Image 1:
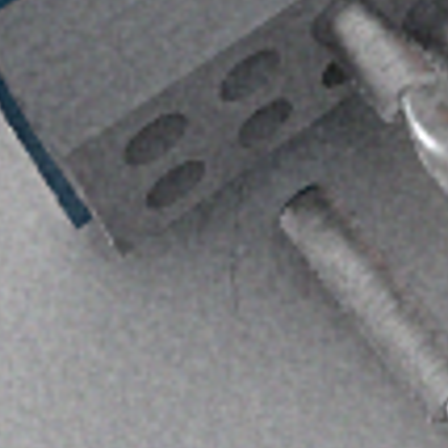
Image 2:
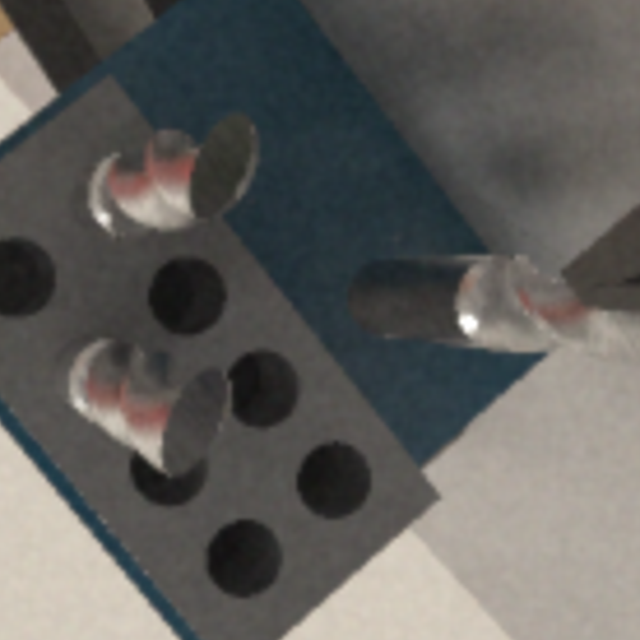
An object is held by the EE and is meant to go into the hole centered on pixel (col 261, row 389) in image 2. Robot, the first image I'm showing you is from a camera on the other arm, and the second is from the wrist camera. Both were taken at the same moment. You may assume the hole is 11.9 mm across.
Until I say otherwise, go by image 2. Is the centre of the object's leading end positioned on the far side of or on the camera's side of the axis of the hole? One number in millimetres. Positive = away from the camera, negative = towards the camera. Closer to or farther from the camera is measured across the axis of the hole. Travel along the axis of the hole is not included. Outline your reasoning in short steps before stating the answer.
Image 2: leading end at [382, 297], hole at [261, 389]
Image 1: leading end at [302, 200], hole at [264, 122]
Let g be the gap along the axis, d the offset away from image 2's camera, and s the offset downward in image 2
s ≈ -16.4 mm
In image 2 it looks 13.2 mm out along the axis: 0.24 g + 0.96 d + 0.14 s = 13.2
In image 1 it looks 15.6 mm out along the axis: 0.91 g + 0.23 d - 0.36 s = 15.6
Solving: g = 7.0 mm, d = 14.4 mm
Final answer: 14.4
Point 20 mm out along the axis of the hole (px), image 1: [331, 206]
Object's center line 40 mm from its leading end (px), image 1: [433, 369]
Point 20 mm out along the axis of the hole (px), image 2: [294, 399]
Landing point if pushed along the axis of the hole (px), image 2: [368, 297]
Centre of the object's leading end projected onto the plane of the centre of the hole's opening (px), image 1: [280, 172]
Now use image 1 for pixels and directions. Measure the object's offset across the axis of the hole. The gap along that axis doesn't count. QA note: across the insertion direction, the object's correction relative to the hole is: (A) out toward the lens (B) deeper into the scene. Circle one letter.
A
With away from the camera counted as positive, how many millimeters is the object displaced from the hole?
21.5 mm
